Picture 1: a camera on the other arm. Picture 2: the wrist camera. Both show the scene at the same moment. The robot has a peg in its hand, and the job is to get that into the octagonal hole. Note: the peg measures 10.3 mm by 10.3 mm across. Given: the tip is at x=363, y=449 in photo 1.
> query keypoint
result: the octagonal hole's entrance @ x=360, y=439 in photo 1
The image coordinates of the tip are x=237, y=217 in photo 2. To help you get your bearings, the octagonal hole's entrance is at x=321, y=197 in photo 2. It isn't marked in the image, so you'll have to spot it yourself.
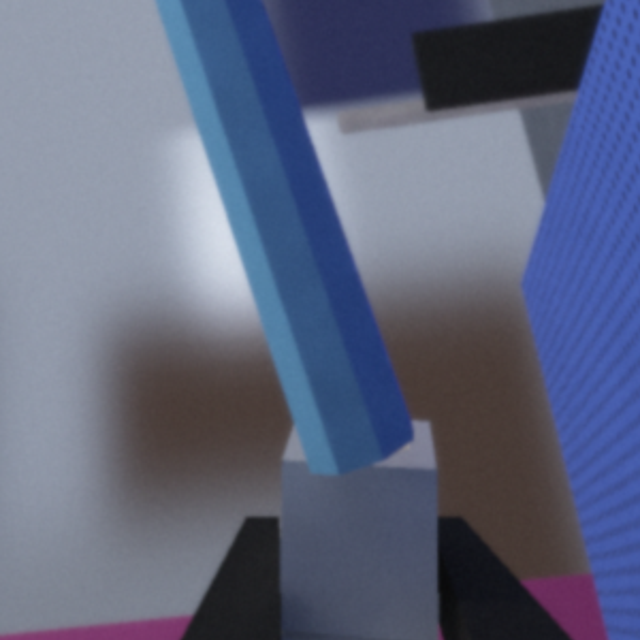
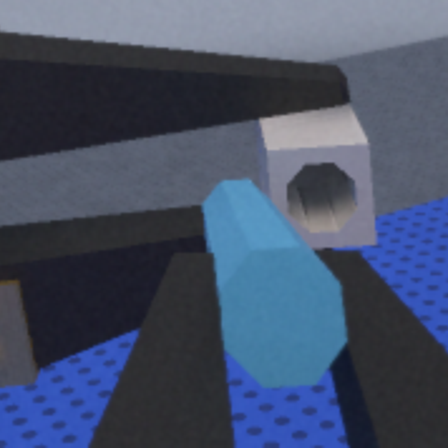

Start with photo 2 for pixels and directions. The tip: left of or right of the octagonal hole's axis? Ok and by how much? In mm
13.1 mm left

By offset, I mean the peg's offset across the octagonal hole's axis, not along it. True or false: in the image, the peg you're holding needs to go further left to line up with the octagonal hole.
False

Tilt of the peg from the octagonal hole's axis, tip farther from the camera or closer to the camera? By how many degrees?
20° farther

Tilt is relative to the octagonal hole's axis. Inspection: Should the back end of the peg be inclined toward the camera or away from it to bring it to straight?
The back end should be inclined 20° away from the camera.

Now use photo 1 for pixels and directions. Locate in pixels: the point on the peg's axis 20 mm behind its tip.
x=293, y=246

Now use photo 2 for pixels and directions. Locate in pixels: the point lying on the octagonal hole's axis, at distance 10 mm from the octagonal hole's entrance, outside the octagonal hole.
x=332, y=230

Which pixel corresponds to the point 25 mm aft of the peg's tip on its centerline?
x=247, y=239

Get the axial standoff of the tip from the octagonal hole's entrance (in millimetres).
3.3

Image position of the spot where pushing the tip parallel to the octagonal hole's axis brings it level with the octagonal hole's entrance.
x=236, y=206

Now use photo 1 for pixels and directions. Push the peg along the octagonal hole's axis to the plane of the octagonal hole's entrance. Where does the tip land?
x=362, y=485
